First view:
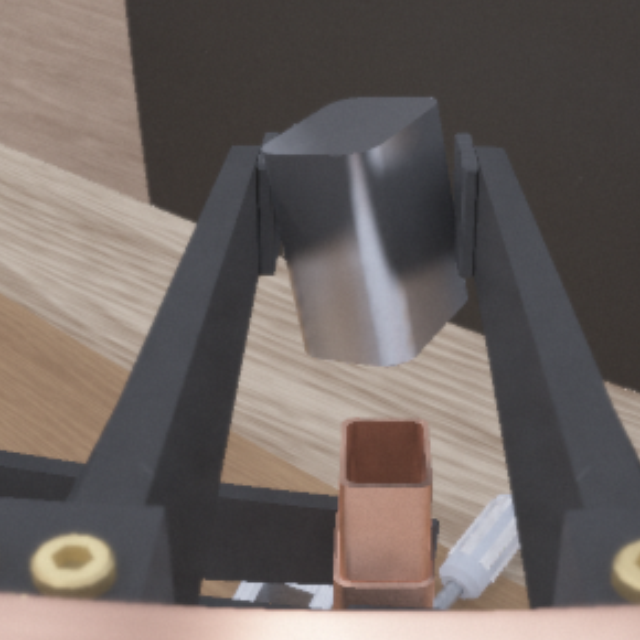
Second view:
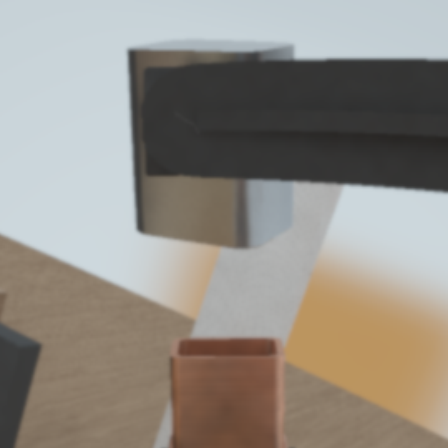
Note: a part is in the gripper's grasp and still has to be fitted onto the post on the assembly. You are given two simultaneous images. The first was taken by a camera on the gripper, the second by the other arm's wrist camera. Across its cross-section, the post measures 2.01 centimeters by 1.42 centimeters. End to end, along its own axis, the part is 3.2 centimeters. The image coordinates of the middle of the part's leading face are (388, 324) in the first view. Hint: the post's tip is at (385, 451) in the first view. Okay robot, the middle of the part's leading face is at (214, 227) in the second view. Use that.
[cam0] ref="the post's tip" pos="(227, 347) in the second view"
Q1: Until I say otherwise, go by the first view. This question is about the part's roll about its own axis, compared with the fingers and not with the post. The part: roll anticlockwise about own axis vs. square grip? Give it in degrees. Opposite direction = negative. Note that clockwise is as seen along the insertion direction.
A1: -29
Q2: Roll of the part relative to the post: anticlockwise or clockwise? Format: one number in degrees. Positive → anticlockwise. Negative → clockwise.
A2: -29
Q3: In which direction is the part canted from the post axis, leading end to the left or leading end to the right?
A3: Right
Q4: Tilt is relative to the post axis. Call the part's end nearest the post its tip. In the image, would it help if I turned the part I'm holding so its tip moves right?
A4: No
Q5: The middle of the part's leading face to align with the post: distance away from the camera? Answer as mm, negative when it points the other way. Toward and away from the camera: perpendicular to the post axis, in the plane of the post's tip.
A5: -2
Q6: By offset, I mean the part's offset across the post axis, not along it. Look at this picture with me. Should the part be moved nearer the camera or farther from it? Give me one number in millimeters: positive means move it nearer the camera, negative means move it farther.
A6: +2 mm
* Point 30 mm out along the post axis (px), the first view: (388, 279)
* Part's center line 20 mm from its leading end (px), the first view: (365, 201)
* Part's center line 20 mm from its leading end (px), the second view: (212, 114)
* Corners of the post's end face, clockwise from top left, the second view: (173, 337), (280, 337), (285, 357), (169, 358)
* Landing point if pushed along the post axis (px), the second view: (215, 346)
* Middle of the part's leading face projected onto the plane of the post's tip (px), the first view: (386, 444)
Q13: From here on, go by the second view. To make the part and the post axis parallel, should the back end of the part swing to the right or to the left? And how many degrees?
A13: 0°
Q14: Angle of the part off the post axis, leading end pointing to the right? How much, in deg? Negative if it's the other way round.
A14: 0
